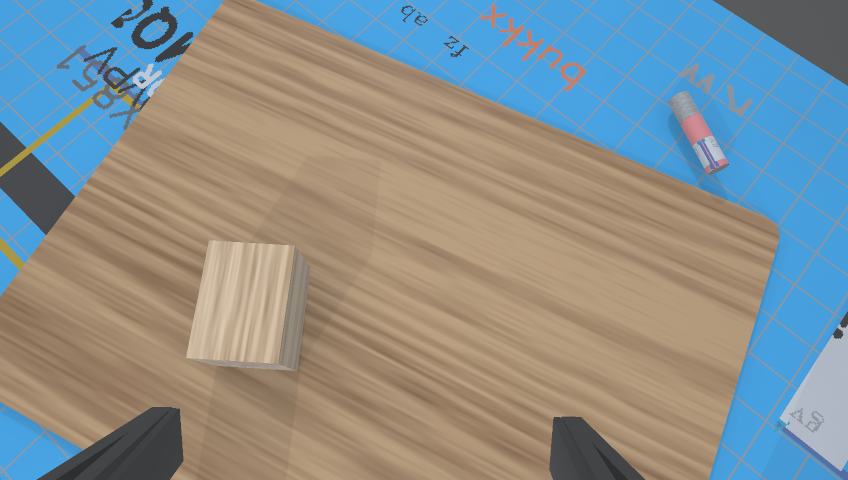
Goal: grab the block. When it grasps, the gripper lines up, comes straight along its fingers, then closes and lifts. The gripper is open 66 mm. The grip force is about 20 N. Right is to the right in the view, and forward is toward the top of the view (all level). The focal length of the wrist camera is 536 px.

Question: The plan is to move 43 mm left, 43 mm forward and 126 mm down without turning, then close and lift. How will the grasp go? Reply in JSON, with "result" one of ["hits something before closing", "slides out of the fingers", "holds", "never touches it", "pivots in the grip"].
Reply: {"result": "hits something before closing"}

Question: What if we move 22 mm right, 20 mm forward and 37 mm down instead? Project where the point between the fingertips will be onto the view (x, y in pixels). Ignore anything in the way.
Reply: (467, 347)

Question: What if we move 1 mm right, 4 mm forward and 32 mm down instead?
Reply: (383, 413)
